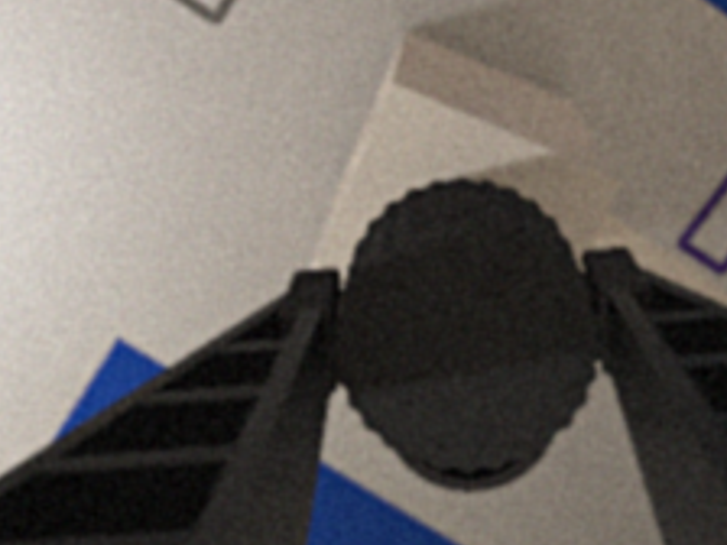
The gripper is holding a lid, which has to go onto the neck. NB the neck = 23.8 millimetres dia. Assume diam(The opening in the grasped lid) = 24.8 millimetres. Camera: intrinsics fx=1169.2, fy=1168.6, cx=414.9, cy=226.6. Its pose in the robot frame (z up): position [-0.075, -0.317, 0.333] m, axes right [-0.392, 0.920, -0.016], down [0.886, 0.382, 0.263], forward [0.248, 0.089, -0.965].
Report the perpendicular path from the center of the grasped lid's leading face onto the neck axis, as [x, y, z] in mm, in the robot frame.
[16.3, 8.4, 0.0]
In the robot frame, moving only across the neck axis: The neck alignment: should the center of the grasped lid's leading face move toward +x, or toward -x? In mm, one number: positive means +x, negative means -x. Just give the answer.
16.3
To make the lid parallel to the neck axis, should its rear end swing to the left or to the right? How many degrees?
0.0°
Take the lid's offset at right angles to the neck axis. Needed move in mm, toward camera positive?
-18.3 mm
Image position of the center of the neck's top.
(470, 415)
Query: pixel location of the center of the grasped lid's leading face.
(462, 290)
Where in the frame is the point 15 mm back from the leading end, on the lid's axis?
(465, 332)
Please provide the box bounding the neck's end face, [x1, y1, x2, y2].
[386, 336, 554, 490]
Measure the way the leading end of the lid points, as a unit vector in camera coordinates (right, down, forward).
[0.01, -0.27, 0.96]
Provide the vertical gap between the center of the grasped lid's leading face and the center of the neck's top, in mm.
1.6
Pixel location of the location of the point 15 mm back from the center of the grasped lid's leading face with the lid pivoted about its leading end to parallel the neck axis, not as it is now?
(465, 330)
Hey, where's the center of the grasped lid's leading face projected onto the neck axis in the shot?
(470, 419)
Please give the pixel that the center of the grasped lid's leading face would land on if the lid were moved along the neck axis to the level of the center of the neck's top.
(462, 286)
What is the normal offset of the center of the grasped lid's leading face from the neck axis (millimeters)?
18.3
